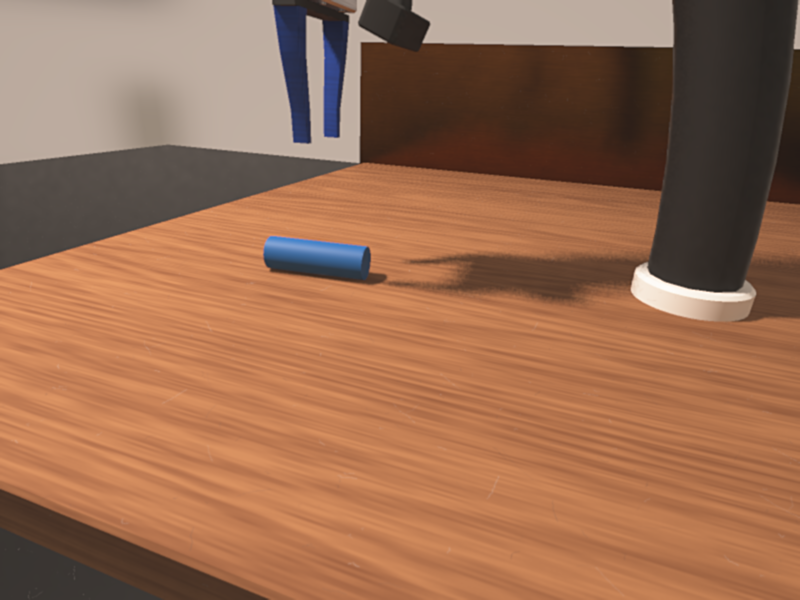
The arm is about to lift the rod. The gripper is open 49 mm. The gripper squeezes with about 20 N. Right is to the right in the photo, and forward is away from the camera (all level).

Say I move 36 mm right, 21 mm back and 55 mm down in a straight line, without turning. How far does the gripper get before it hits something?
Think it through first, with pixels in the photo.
Path of the gripper's tip: (317, 139) to (359, 215)
Height above the table: 115 mm to 60 mm
Nothing is in the way.
Answer: All the way
